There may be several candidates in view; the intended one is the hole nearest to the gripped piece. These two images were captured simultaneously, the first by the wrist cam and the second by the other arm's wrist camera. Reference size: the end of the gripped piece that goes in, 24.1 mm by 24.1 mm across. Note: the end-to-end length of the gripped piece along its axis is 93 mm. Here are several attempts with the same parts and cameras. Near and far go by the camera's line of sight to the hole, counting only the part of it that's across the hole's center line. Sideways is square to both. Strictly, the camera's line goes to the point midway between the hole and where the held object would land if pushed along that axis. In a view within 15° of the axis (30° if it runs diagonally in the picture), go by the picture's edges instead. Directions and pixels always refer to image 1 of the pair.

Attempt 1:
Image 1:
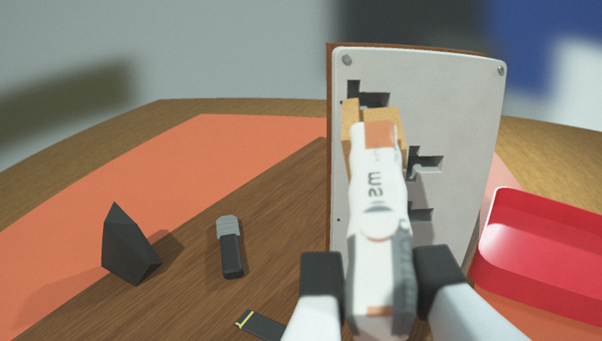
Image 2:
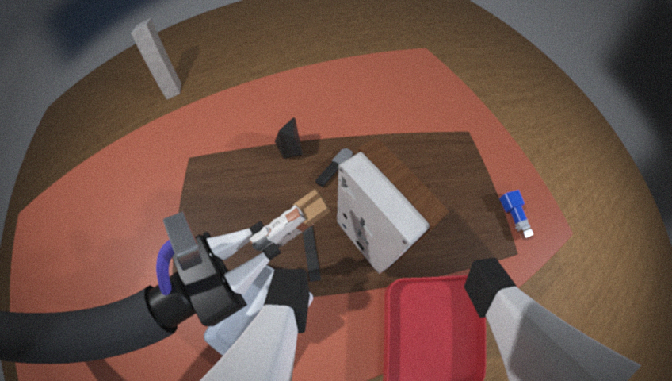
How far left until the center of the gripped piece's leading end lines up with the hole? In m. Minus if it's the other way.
-0.0041
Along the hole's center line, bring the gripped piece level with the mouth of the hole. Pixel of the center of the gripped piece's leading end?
(361, 103)
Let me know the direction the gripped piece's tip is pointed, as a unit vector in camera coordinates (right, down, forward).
[0.11, -0.70, 0.71]

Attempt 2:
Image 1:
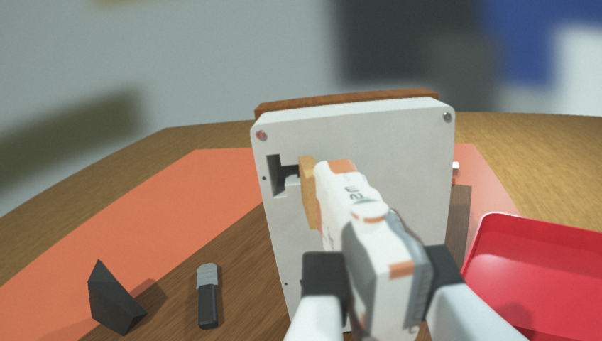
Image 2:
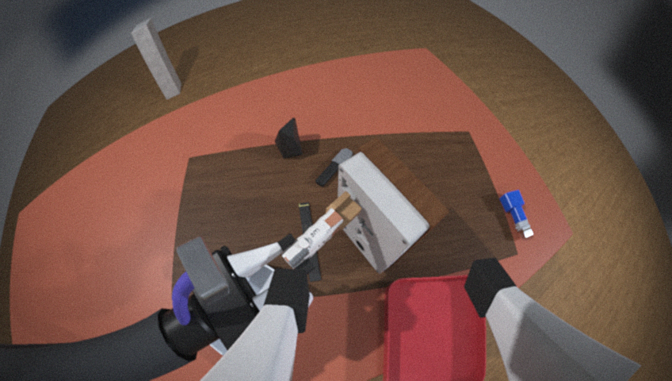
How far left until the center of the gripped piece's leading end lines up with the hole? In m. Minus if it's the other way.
+0.0159
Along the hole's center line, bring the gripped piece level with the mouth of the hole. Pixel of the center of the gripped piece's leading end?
(323, 170)
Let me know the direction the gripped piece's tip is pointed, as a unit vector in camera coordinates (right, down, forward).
[-0.14, -0.33, 0.93]

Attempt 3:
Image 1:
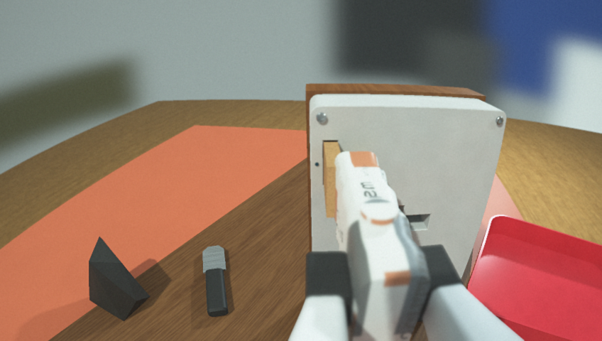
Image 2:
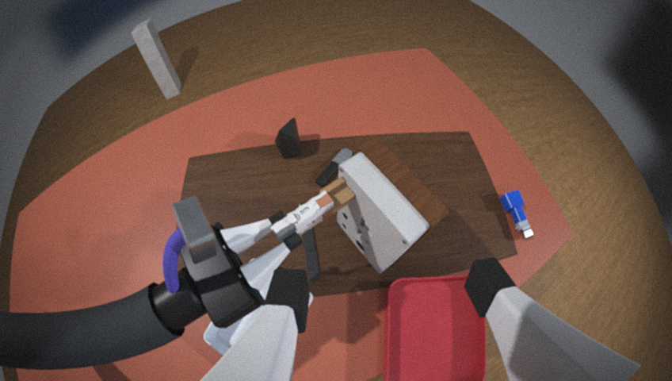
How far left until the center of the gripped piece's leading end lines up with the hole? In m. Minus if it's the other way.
0.0000
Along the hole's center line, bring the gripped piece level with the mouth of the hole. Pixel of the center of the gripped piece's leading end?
(347, 163)
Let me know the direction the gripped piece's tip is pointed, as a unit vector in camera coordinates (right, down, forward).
[0.01, -0.41, 0.91]

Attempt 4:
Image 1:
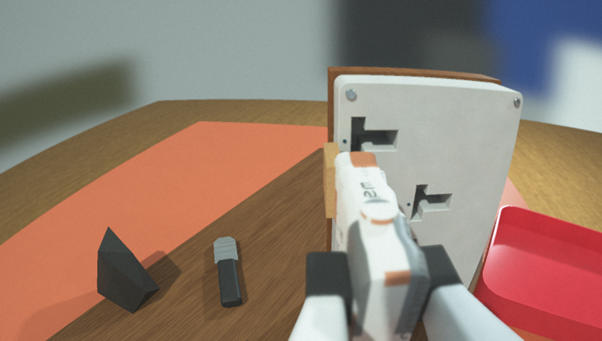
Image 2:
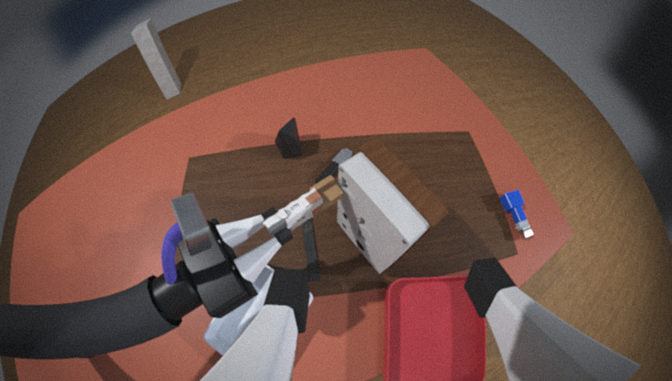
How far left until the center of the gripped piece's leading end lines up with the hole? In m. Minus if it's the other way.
-0.0174
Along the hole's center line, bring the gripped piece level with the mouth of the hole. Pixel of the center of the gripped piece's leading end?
(346, 160)
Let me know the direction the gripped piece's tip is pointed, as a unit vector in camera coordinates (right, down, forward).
[0.01, -0.41, 0.91]

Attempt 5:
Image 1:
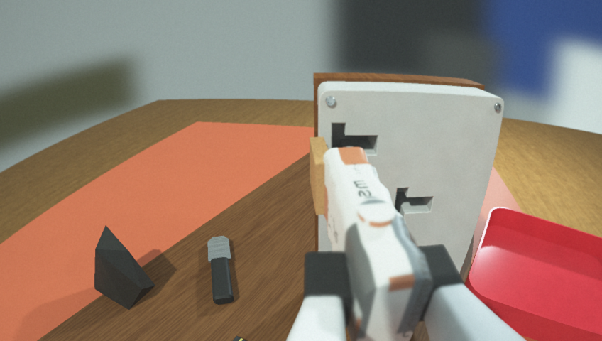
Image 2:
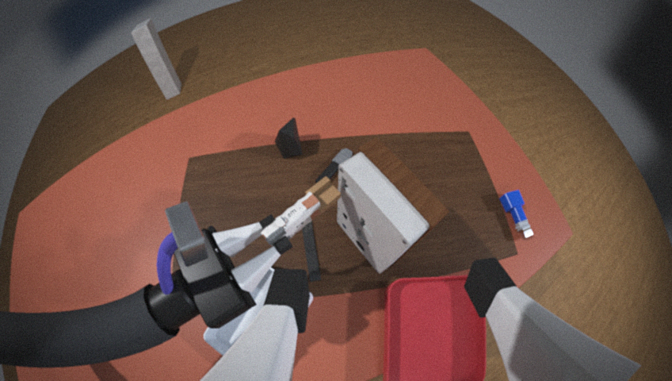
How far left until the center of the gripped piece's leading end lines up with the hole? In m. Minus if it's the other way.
-0.0121
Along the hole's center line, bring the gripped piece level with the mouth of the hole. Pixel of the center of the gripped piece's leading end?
(332, 149)
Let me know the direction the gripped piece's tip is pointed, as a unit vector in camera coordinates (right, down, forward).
[-0.08, -0.45, 0.89]
